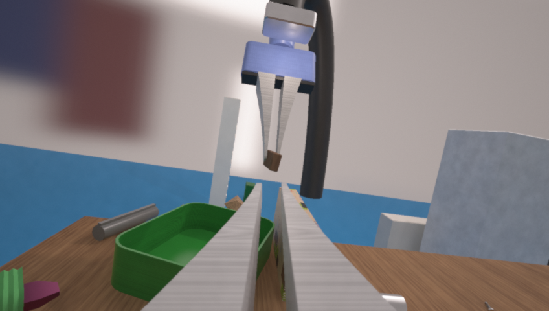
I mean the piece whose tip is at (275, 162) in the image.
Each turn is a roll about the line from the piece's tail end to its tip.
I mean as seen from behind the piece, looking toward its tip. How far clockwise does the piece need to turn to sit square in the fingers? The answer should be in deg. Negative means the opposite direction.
+8
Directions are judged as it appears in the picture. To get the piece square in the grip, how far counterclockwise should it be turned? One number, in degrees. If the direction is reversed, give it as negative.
+8
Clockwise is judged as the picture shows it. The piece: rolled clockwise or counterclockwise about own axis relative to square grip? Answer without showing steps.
clockwise
